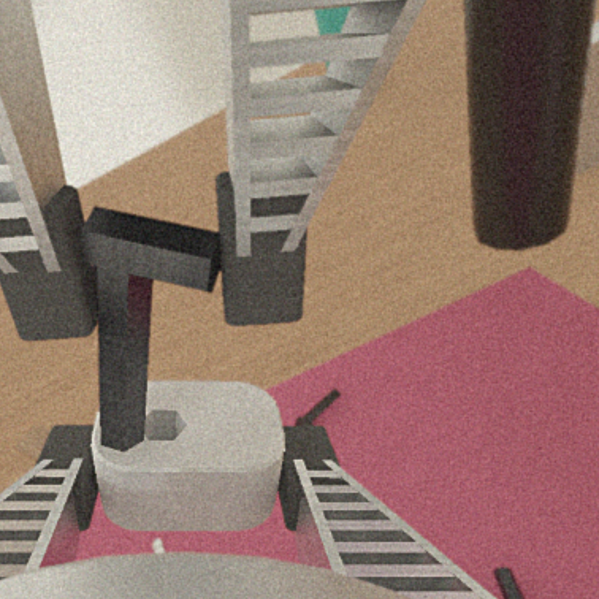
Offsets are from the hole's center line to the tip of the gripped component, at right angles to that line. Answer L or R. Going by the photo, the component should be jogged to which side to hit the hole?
R

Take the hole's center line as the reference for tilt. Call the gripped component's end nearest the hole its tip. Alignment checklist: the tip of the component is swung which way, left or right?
left

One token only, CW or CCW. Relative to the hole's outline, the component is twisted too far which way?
CW

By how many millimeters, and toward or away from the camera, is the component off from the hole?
2.0 mm toward the camera.

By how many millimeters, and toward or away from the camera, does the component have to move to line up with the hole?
2.0 mm away from the camera.

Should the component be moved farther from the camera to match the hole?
Yes
